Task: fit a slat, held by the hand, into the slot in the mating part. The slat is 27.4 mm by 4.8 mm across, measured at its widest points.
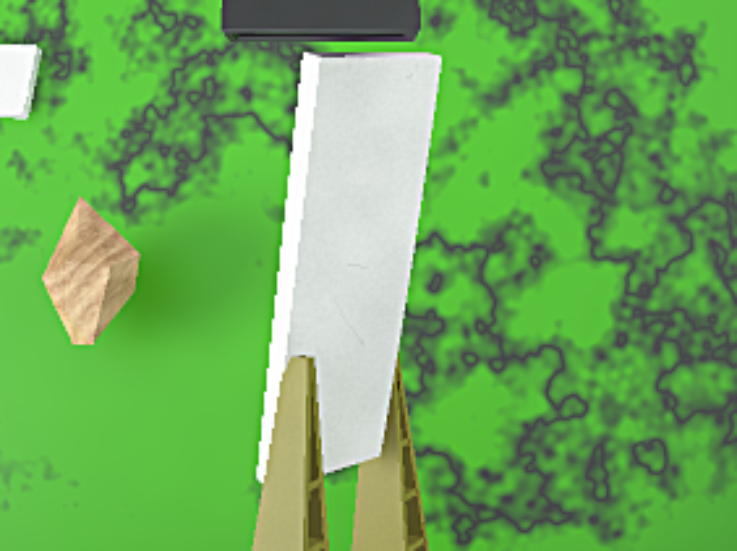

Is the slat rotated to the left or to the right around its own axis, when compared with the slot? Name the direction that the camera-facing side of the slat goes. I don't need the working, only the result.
Right

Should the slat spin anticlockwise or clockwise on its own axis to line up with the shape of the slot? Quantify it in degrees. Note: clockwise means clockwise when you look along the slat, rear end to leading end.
37 deg anticlockwise

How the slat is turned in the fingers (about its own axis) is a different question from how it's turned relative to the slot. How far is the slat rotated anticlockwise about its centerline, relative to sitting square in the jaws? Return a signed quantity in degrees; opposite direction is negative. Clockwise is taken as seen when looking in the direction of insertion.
+19

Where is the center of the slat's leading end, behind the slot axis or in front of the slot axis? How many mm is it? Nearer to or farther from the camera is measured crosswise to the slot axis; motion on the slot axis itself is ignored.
Hard to tell from this view: probably between 1.0 mm in front and 10.0 mm behind. A closer look or another angle would help.

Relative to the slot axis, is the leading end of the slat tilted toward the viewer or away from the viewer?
Toward

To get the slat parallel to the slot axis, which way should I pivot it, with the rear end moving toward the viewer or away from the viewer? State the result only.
Toward

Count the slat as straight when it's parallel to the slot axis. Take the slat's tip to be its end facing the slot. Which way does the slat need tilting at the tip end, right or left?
Left
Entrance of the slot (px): (321, 37)
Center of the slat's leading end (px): (375, 54)
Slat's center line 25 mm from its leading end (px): (358, 190)
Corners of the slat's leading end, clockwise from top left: (303, 51), (424, 51), (441, 56), (320, 57)
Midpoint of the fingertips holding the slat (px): (344, 345)
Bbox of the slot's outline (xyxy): [235, 33, 406, 40]
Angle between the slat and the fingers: 19 deg
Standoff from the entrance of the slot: 2.1 mm
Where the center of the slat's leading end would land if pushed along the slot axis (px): (375, 42)
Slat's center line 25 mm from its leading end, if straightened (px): (376, 197)
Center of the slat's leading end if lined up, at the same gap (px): (320, 49)
